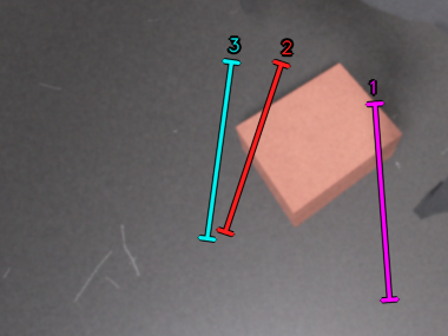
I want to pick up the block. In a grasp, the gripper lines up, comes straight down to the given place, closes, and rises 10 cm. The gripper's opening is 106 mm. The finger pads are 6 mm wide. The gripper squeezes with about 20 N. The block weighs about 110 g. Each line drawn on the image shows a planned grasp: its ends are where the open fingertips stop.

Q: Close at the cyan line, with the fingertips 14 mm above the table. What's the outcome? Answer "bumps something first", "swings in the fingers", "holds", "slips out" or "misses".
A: misses
